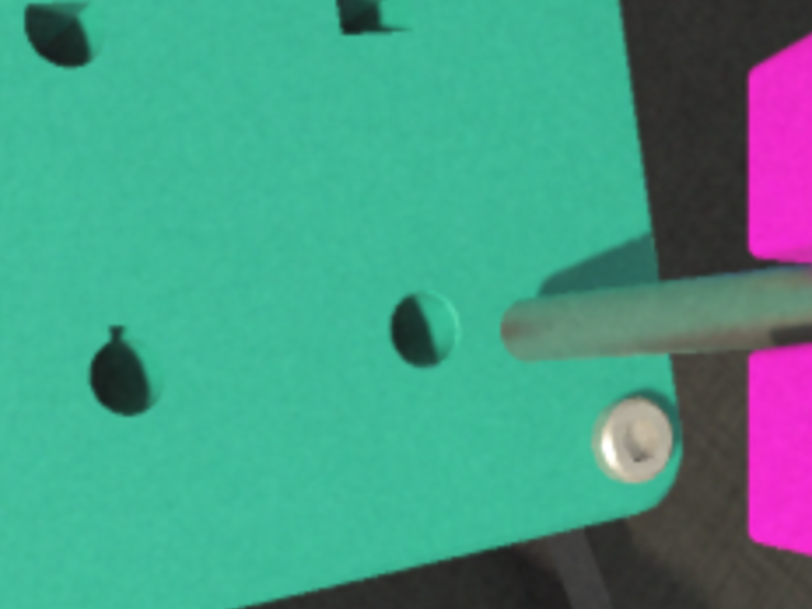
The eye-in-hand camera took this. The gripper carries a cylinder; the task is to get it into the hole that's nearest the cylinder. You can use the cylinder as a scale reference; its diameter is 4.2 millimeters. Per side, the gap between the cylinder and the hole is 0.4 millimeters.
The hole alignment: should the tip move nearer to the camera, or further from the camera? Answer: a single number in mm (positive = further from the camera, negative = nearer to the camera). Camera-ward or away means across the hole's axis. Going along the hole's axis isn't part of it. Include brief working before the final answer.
Tip at (527, 330), hole at (425, 329)
Gap along the axis ≈ 4.7 mm
Pushed straight in, it lands at (491, 335)
Its miss has a component of 64.8 px further from the camera
Scale that way ≈ 12.79 px/mm
Offset = 64.8 / 12.79 = 5.1 mm
Final answer: -5.1
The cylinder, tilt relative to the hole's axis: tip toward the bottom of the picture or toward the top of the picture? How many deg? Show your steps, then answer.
Tip at (527, 330)
20 mm back along its center line: (719, 313)
If it were straight, that would be at (720, 301)
The difference has a component of 11.4 px toward the bottom of the picture
At about 18.33 px/mm, that's 11.4 / 18.33 = 0.6 mm
Its tail end leans asin(0.6 / 20) = 2° that way, so its tip points toward the top of the picture
Final answer: 2° up
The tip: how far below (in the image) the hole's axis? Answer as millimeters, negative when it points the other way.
1.1
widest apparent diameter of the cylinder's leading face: 63 px
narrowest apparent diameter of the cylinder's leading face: 53 px
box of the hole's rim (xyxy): [392, 292, 457, 366]
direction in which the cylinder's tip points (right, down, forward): [-0.46, -0.05, 0.89]
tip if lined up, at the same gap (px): (459, 323)
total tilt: 2°
